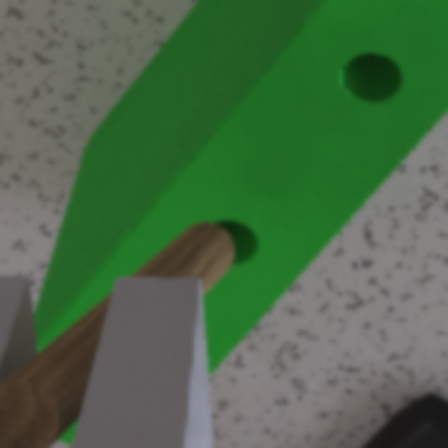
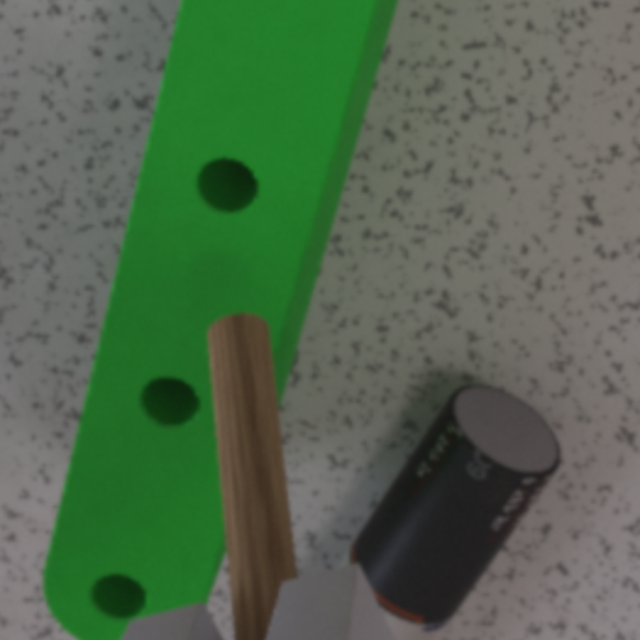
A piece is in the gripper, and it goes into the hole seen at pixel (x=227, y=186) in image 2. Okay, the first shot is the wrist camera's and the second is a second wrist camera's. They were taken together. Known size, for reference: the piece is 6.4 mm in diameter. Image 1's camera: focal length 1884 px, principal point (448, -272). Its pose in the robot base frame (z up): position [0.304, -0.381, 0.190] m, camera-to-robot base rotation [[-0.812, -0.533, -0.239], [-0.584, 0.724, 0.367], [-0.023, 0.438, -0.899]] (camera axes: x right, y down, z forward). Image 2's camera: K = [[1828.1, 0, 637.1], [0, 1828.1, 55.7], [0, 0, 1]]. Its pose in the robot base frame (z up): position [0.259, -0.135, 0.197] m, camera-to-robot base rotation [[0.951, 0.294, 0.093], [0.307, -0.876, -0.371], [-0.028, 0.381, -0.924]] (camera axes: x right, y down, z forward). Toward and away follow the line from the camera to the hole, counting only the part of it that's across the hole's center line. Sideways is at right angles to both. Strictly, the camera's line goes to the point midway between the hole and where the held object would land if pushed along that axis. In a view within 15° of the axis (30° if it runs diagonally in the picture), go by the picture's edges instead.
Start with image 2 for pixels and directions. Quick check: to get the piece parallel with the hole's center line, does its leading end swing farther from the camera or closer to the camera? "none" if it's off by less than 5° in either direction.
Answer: Farther
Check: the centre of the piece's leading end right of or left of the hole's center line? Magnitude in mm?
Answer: 7.9 mm right
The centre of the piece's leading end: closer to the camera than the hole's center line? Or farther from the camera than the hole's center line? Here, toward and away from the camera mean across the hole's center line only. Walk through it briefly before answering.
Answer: Image 2: leading end at (238, 331), hole at (227, 186)
Image 1: leading end at (206, 251), hole at (228, 243)
Let g be the gap along the axis, d the offset away from image 2's camera, and s the offset to the right in image 2
s ≈ 7.9 mm
In image 2 it looks 13.2 mm out along the axis: 0.5 g + 0.87 d - 0.03 s = 13.2
In image 1 it looks 1.2 mm out along the axis: 0.67 g - 0.62 d - 0.41 s = 1.2
Solving: g = 13.7 mm, d = 7.6 mm
Final answer: Farther
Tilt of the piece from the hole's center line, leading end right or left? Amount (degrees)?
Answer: 24° left
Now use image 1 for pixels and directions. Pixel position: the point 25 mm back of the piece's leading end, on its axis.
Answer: (138, 312)
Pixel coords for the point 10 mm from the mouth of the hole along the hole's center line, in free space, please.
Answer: (217, 303)
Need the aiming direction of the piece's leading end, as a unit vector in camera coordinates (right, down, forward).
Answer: [0.14, 0.04, 0.99]
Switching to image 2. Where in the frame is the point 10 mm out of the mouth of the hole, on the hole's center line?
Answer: (205, 228)
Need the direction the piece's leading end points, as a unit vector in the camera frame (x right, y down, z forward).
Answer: [-0.23, -0.71, 0.66]
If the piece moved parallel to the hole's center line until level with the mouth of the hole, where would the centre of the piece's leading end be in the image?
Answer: (266, 268)
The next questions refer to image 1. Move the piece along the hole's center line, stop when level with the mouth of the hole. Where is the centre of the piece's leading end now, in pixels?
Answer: (222, 170)
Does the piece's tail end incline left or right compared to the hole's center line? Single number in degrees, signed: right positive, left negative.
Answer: -12
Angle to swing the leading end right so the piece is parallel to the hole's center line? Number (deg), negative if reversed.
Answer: -12
